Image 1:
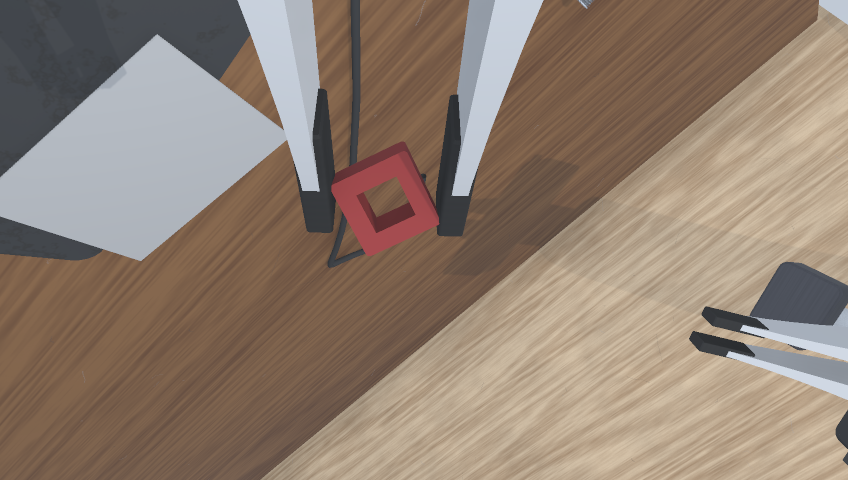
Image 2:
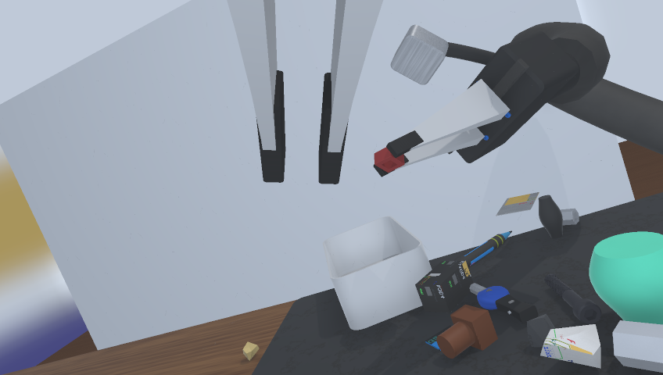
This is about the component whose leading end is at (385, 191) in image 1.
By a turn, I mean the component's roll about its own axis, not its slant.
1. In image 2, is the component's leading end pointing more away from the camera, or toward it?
Toward
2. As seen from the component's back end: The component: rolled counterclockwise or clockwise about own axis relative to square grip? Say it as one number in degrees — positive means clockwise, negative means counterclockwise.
-27.7
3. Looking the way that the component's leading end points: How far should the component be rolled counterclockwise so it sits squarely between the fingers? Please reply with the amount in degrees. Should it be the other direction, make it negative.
-27.7
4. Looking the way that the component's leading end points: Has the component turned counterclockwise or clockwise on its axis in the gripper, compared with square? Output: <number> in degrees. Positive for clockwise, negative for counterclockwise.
-27.7
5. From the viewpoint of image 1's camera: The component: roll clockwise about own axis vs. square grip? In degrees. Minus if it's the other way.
-27.7
